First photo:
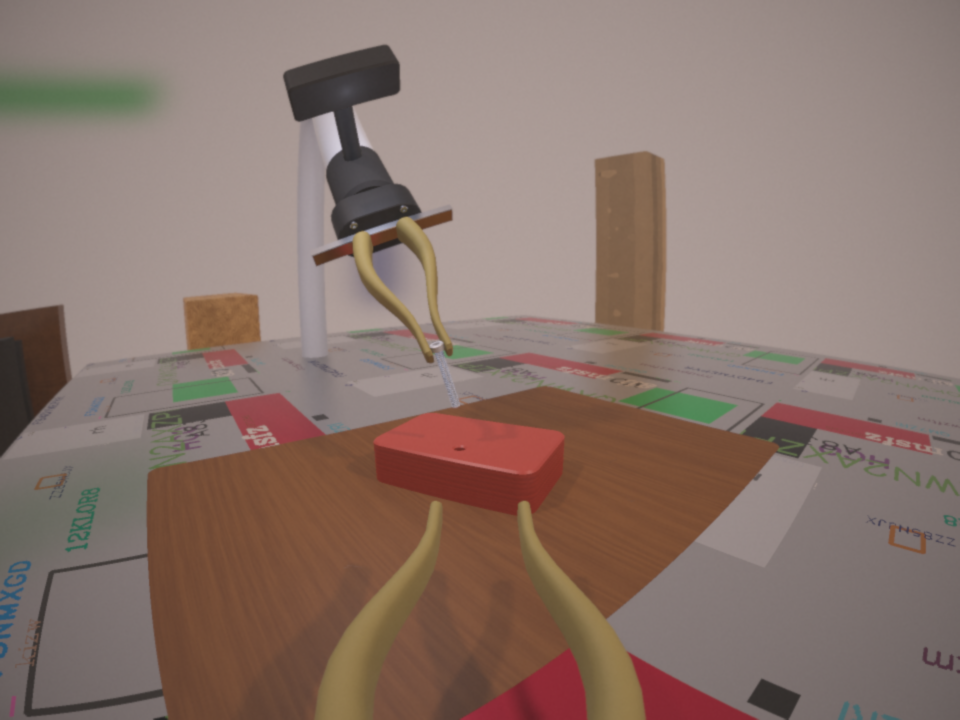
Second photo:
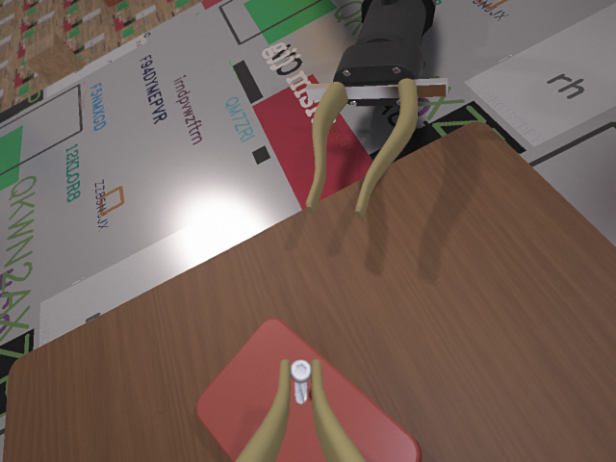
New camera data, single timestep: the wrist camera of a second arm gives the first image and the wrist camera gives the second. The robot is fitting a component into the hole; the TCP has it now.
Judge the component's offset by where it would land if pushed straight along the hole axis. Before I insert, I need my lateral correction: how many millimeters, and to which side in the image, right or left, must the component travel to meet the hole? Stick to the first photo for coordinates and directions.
1 mm, right
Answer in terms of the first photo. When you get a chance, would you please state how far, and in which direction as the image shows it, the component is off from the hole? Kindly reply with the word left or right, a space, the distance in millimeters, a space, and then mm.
left 1 mm
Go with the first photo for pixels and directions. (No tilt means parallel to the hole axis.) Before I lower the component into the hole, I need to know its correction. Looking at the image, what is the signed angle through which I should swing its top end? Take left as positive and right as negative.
-15°
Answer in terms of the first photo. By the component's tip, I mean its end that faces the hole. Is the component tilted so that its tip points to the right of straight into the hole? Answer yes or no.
yes
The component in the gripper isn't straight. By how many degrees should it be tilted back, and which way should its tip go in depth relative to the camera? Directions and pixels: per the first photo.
11°, tip toward the camera
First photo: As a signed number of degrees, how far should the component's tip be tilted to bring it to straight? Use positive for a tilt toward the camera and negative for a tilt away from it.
+11°
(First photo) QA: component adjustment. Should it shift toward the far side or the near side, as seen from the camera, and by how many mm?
Near side, 5 mm
